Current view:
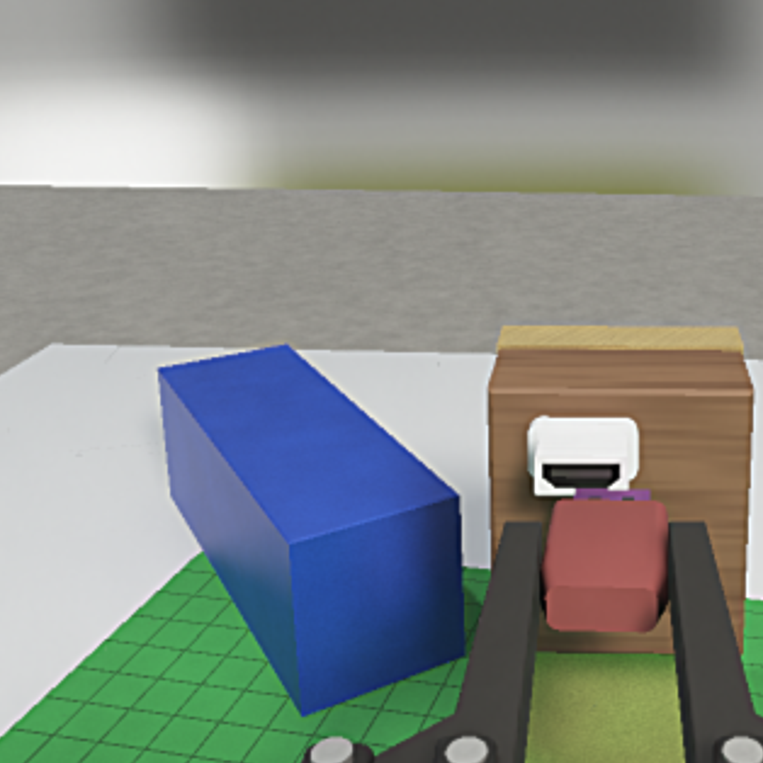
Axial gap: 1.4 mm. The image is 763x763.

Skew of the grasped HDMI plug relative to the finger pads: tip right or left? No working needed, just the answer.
right
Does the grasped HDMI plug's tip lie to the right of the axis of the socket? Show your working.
Tip at [612, 499], socket at [581, 475]
Gap along the axis ≈ 1.4 mm
Pushed straight in, it lands at [612, 496]
Its miss has a component of 32.1 px right
Scale that way ≈ 5.3 px/mm
Offset = 32.1 / 5.3 = 6.1 mm
=> yes
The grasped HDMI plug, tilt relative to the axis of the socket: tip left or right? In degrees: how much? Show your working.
Tip at [612, 499]
30 mm back along its center line: [604, 582]
If it were straight, that would be at [611, 587]
The difference has a component of 7.8 px left
At about 6.22 px/mm, that's 7.8 / 6.22 = 1.3 mm
Its tail end leans asin(1.3 / 30) = 2° that way, so its tip points right
=> right, 2°
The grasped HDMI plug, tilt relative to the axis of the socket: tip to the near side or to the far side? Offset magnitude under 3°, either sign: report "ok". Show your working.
If it were straight, the grasped HDMI plug would be seen about 28° from end-on
It's seen about 26° from end-on
Its tail end leans 28 - 26 = 2° to the near side, so its tip points to the far side
=> ok
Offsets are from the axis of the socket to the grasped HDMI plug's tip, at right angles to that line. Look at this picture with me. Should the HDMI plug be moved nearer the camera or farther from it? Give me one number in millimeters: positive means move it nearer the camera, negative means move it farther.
+4.0 mm
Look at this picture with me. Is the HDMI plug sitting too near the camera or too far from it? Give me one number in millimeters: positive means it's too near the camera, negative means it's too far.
-4.0 mm
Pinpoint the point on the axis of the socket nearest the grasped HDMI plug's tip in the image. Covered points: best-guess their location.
[581, 479]
